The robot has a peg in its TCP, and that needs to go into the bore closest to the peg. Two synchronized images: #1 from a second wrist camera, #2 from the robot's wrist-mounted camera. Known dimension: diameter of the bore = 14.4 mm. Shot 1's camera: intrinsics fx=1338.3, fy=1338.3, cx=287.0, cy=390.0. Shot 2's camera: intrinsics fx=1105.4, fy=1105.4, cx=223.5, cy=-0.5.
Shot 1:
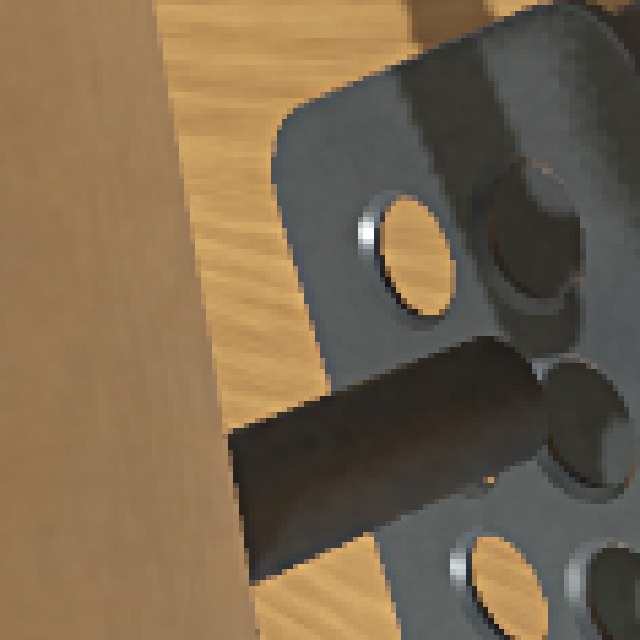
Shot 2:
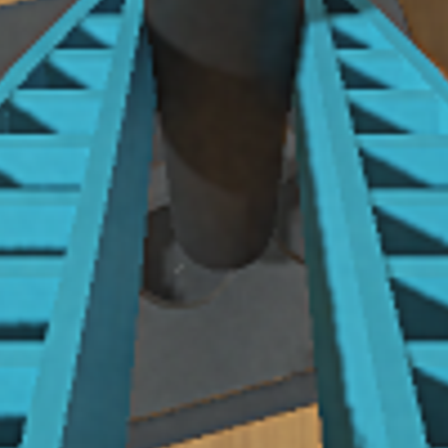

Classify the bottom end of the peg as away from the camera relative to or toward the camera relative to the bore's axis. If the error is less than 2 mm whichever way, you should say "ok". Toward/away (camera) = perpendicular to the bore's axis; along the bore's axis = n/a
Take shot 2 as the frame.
ok

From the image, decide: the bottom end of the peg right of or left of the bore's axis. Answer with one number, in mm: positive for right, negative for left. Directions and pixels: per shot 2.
6.1
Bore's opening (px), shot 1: x=574, y=428
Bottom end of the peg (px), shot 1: x=499, y=399
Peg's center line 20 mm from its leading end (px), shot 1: x=343, y=465
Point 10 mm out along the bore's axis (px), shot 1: x=505, y=459
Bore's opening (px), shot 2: x=180, y=248
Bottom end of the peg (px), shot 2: x=224, y=220
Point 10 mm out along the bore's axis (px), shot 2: x=178, y=226
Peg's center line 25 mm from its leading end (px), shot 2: x=224, y=152
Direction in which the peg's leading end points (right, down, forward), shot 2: [0.00, 0.48, 0.88]
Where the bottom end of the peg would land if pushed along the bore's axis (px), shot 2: x=224, y=240
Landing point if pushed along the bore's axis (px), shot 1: x=563, y=373
